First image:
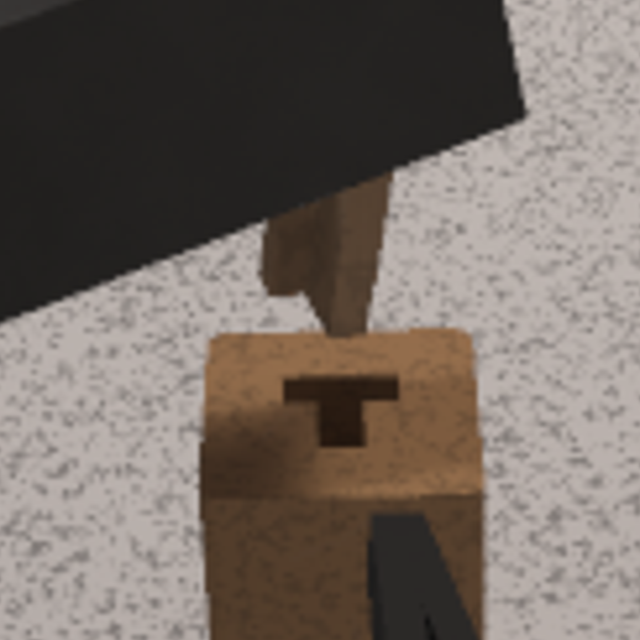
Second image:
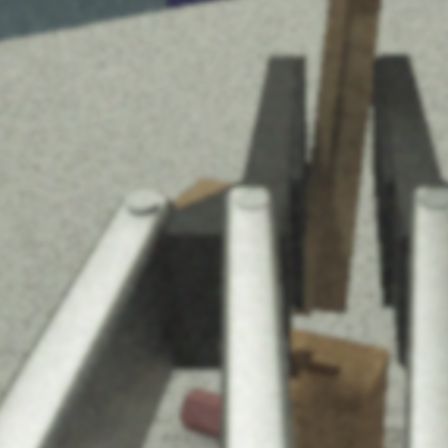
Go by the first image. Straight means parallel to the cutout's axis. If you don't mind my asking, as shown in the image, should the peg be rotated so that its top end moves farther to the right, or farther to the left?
Its top end should move 8.3° farther to the left.

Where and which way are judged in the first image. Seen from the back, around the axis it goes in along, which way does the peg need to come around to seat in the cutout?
Clockwise

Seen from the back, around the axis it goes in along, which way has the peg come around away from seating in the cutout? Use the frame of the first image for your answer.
Counterclockwise

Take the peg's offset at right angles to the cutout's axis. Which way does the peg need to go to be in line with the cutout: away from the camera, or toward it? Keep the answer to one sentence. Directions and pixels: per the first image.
It needs to go away from the camera.
